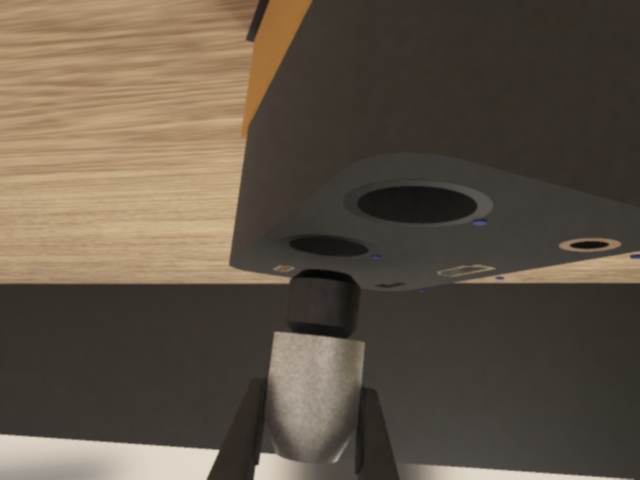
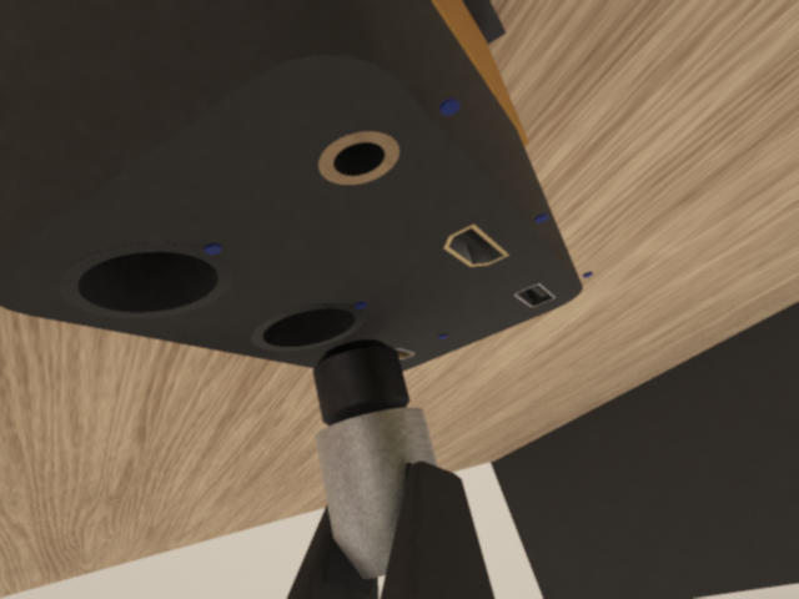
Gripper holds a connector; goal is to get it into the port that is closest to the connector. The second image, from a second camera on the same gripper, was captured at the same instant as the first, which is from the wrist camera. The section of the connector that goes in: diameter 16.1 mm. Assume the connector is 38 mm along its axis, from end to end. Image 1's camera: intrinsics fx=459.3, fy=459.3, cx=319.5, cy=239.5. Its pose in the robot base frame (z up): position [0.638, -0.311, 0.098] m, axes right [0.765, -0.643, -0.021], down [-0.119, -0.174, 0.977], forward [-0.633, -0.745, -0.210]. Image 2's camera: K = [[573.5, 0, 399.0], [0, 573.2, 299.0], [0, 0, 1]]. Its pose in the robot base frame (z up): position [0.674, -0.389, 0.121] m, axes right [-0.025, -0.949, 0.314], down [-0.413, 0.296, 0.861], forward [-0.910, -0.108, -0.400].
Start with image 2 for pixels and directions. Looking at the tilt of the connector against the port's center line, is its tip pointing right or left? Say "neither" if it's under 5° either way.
neither
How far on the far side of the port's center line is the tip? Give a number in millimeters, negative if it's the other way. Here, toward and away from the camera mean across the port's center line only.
5.0
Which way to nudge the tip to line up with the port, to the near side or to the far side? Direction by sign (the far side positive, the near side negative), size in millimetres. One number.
-5.0
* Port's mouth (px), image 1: (328, 247)
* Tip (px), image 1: (326, 274)
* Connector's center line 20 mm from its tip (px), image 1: (316, 365)
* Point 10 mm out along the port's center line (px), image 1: (324, 295)
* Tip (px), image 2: (352, 350)
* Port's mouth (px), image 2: (309, 328)
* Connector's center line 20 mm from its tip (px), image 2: (377, 458)
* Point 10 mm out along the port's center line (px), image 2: (321, 381)
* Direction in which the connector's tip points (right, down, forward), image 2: [-0.24, -0.90, 0.36]
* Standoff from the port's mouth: 4.2 mm
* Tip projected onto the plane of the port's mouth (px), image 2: (347, 329)
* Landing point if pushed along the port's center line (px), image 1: (328, 255)
